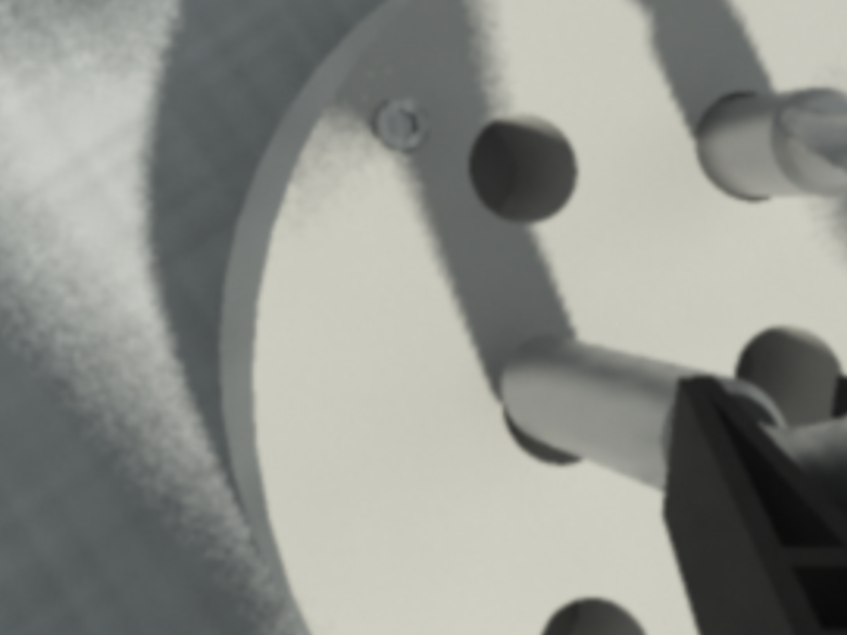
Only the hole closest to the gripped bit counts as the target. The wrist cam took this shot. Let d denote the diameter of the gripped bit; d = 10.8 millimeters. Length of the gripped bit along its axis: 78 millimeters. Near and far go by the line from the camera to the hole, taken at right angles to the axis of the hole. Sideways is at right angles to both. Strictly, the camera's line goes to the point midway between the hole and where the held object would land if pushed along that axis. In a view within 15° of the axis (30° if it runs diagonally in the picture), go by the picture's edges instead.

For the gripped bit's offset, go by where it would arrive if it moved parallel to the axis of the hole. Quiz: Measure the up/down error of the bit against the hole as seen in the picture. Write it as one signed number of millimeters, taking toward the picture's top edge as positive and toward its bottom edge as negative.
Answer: +1.5 mm
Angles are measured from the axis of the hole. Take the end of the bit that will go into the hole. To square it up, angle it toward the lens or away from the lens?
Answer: Away from the lens
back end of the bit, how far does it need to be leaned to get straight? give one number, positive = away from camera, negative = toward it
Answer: -3°
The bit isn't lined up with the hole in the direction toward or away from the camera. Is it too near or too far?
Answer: Too near
